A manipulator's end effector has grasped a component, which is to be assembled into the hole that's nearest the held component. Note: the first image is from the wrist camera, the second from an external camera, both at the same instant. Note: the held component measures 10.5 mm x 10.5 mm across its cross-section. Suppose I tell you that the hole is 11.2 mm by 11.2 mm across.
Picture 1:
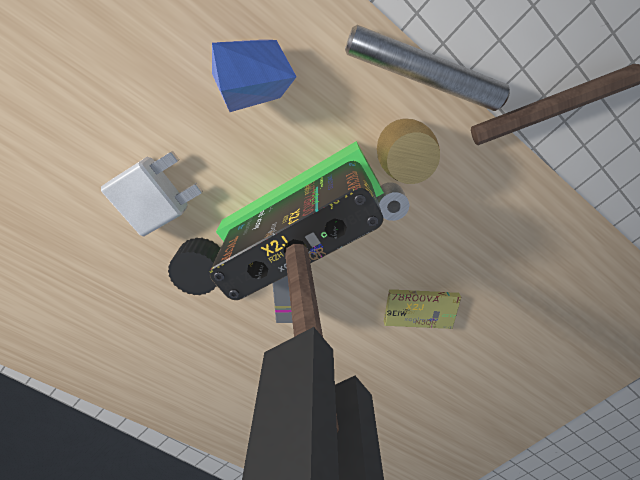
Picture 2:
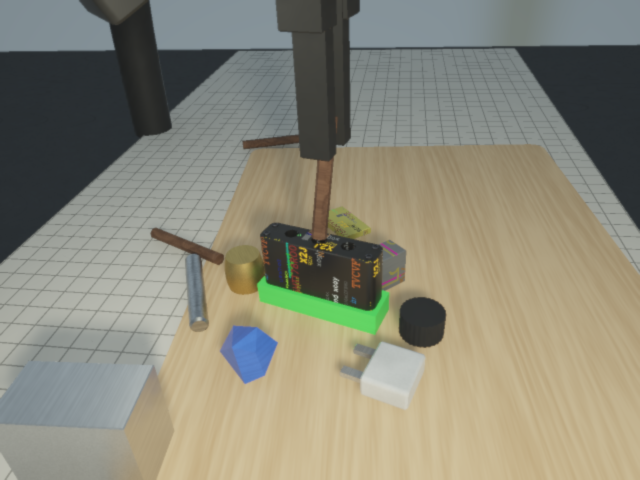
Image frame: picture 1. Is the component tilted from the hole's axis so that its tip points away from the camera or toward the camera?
Toward
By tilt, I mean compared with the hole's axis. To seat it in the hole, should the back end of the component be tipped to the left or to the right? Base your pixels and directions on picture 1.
left
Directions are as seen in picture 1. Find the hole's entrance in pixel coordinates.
(295, 250)
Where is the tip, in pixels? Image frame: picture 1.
(296, 252)
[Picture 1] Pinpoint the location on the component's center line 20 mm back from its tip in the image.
(300, 282)
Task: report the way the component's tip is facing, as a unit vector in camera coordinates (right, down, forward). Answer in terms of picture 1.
[-0.14, -0.66, 0.74]
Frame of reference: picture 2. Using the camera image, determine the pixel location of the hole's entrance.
(319, 239)
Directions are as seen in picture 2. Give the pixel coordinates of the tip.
(318, 237)
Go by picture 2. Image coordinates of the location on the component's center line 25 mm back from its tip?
(321, 203)
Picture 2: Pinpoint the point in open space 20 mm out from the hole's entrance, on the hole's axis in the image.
(317, 215)
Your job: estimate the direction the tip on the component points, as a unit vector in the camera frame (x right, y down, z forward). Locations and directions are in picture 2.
[-0.08, 0.94, 0.32]
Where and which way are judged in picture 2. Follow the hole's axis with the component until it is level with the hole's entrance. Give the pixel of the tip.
(319, 239)
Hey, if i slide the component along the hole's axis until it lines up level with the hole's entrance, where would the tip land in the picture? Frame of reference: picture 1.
(296, 250)
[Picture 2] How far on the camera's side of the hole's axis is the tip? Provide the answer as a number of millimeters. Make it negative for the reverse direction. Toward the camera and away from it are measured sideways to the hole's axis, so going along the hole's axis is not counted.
-0.7
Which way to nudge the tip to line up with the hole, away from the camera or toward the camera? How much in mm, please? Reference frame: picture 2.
Toward, 0.7 mm
